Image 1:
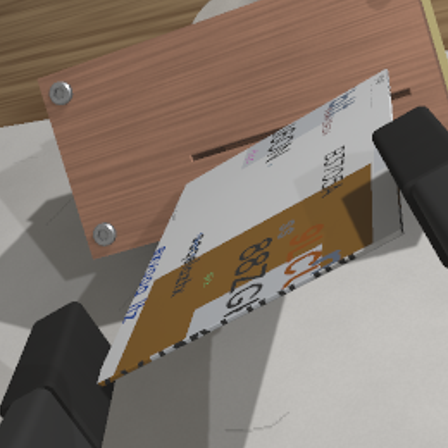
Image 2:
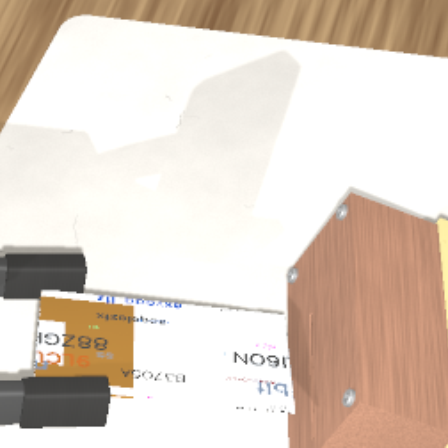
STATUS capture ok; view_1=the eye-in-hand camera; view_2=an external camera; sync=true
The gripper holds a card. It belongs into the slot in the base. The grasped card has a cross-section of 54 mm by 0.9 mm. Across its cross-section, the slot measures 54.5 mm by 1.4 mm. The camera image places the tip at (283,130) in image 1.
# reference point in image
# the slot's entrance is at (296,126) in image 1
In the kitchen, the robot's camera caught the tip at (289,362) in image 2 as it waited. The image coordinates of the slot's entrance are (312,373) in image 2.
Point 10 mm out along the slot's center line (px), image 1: (289,128)
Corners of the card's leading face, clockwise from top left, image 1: (191,181), (380,71), (382,74), (193,184)
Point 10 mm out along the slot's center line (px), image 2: (286,365)
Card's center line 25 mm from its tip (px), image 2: (217,355)
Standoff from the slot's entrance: 9 mm
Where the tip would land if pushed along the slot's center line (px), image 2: (312,369)
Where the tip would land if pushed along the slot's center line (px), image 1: (289,128)

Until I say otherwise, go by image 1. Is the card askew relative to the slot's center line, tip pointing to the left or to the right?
Left

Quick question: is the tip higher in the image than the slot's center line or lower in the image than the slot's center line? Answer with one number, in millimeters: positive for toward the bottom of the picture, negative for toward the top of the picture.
0

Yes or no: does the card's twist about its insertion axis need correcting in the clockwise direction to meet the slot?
Yes

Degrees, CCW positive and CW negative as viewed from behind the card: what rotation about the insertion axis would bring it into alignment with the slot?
-13.0°

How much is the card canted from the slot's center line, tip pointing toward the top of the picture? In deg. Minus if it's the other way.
15.5

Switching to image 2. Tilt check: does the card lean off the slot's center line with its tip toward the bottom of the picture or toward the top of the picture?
Up
